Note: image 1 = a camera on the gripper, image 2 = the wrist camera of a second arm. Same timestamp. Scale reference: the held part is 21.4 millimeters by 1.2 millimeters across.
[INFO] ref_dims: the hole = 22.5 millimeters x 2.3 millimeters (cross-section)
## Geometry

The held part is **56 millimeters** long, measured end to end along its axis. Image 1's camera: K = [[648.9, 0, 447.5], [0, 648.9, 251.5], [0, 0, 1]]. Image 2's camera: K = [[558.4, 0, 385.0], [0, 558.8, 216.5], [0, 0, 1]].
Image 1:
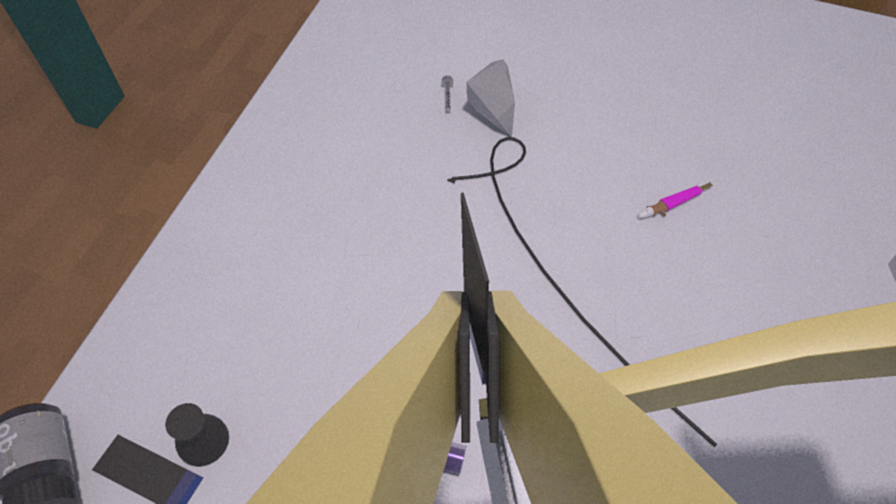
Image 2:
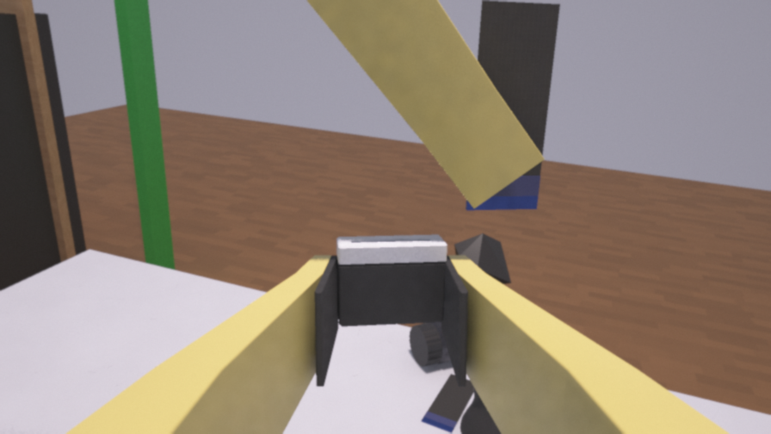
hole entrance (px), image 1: (506, 474)
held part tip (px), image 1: (474, 347)
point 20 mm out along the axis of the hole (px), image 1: (505, 456)
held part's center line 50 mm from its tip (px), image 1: (474, 251)
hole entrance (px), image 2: (391, 240)
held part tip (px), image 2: (501, 209)
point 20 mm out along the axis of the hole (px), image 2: (392, 170)
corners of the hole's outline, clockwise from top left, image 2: (351, 240), (429, 238), (431, 240), (352, 242)
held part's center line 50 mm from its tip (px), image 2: (519, 27)
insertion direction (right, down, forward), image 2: [-0.02, 0.97, 0.24]
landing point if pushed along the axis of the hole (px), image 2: (499, 236)
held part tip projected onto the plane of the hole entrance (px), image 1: (476, 358)
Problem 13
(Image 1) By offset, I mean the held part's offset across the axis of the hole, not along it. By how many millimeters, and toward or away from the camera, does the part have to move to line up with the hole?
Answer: 32.2 mm toward the camera.
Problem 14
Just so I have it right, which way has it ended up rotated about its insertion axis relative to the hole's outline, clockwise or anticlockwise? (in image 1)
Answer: Anticlockwise
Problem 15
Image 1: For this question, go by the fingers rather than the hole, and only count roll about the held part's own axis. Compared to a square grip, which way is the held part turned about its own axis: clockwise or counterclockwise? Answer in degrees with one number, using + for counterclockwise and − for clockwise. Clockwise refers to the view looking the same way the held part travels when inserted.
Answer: 13
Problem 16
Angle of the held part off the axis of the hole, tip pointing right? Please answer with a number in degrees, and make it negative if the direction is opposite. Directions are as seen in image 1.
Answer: -3
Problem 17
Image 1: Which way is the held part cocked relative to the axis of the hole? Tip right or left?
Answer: left
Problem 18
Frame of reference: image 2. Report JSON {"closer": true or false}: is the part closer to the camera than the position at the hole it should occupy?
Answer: {"closer": false}
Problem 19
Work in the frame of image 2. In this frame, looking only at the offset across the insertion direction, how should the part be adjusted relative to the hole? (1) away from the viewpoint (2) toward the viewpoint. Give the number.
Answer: 2
